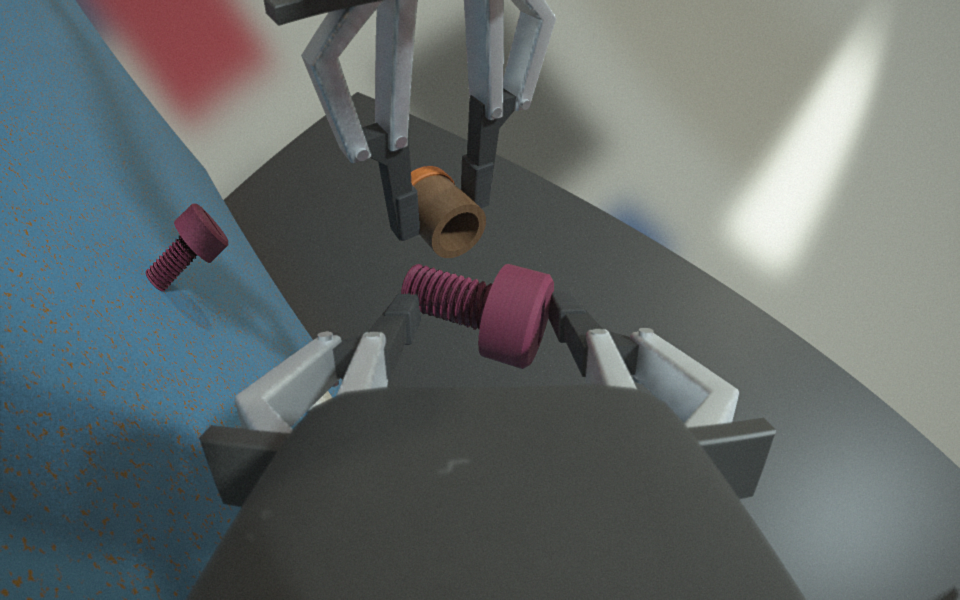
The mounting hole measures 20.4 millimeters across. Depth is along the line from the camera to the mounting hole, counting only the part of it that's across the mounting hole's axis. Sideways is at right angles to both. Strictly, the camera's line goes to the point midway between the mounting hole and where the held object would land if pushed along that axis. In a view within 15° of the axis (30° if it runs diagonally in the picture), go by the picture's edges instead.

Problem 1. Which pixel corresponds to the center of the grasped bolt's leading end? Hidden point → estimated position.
(411, 286)
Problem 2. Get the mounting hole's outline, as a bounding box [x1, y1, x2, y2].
[439, 212, 478, 250]
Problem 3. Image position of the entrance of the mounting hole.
(459, 232)
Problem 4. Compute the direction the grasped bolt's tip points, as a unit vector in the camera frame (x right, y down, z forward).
[-0.92, -0.26, 0.28]
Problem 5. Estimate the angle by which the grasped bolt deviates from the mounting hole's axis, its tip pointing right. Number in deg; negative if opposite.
-31
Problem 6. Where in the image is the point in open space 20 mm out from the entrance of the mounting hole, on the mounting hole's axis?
(485, 258)
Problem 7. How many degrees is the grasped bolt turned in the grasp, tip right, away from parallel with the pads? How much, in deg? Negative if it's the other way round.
-67
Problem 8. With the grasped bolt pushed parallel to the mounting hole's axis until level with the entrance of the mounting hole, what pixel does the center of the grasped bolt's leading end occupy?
(402, 274)
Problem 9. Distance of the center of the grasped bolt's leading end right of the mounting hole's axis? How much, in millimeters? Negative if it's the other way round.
-30.9
